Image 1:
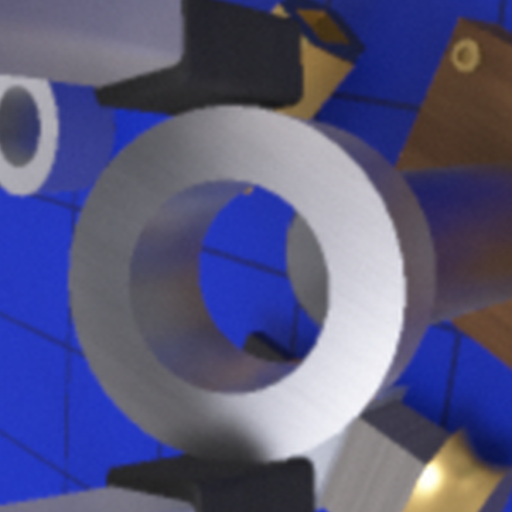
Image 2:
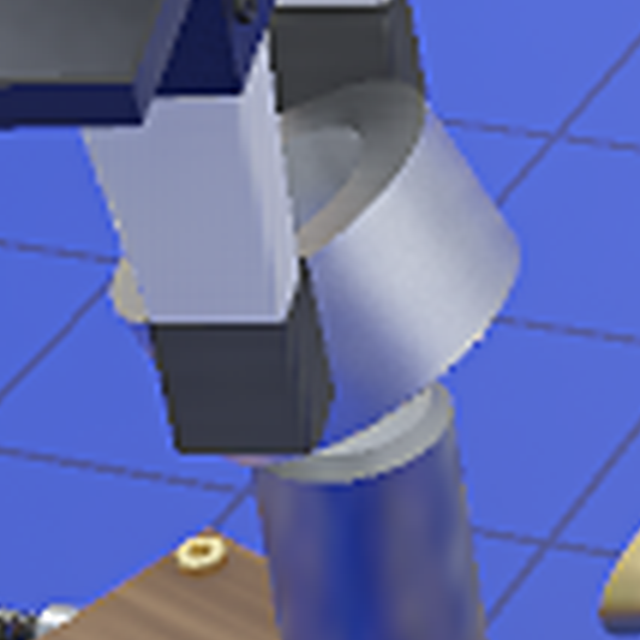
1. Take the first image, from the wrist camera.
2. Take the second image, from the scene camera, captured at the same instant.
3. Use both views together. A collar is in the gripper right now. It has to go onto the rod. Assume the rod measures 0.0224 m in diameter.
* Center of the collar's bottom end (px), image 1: (283, 273)
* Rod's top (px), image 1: (340, 261)
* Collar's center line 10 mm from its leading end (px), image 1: (256, 279)
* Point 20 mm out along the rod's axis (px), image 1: (232, 282)
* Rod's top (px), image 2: (346, 405)
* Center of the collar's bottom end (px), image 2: (365, 341)
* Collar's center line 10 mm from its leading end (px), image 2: (317, 270)
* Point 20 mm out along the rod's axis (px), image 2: (320, 245)
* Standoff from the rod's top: 8 mm
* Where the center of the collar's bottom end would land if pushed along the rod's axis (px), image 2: (375, 402)
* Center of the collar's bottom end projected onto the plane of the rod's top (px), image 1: (322, 265)
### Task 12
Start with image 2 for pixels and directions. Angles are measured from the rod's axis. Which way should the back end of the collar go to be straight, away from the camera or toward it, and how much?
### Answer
Toward the camera, 6 degrees.
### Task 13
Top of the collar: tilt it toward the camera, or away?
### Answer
Toward
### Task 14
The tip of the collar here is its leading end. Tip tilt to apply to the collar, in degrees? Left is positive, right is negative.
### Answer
+23°
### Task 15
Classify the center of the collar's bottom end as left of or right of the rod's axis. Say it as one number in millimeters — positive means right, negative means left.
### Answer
+3
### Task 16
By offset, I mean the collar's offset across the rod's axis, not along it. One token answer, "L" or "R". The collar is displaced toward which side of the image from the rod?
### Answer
R
